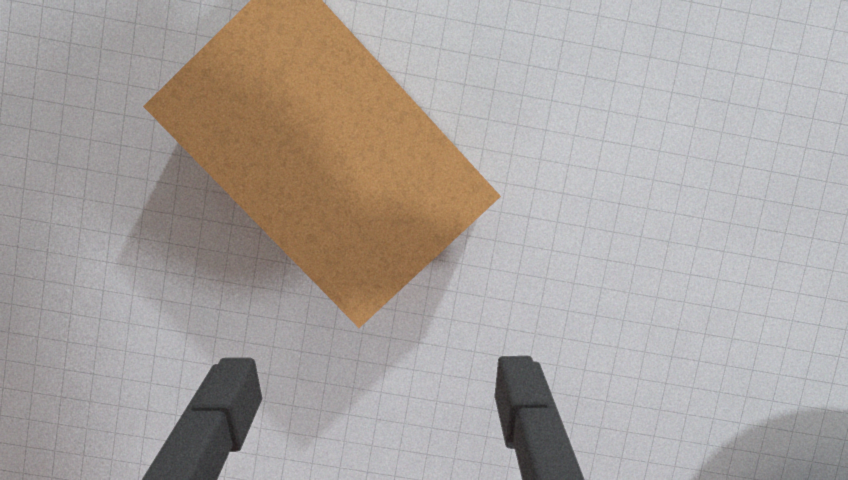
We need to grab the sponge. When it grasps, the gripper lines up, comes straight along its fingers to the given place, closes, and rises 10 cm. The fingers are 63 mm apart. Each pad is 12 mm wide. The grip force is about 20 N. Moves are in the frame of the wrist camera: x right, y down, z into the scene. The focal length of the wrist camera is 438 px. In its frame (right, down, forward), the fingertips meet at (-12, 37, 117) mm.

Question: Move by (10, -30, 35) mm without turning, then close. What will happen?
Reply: A finger hits the sponge on the way in.

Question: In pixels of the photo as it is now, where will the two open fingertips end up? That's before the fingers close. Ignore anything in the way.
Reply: (327, 260) and (509, 259)
